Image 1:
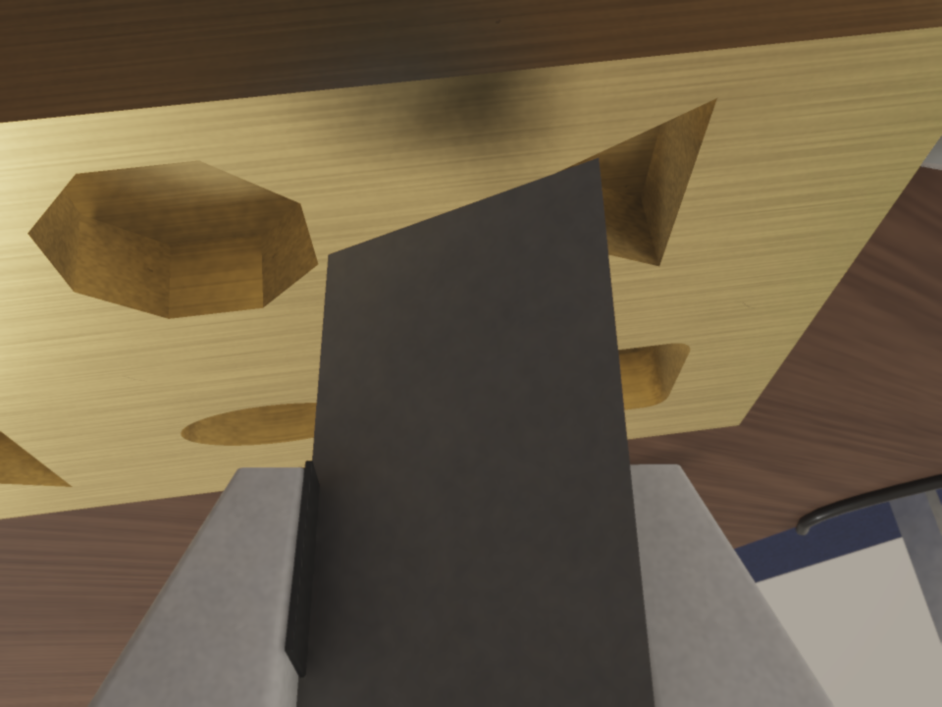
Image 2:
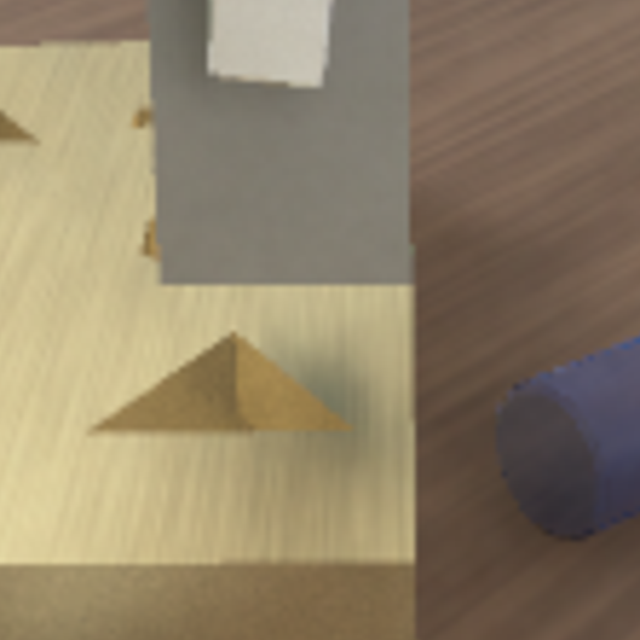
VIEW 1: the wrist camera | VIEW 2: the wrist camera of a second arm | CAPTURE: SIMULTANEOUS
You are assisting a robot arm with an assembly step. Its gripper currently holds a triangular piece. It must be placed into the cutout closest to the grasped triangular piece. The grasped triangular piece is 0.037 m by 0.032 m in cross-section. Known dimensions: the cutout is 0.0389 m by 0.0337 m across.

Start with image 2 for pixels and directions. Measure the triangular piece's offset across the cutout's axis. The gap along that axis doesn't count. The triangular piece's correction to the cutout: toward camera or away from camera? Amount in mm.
Toward camera, 17.9 mm.

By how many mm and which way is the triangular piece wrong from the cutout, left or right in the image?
10.6 mm right

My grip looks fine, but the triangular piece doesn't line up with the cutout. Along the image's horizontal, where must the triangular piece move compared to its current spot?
To the left of it.

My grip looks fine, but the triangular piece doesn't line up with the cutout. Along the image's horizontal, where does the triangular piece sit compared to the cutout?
To the right of it.

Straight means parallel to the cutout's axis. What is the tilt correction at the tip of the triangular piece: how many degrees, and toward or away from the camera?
7° away from the camera
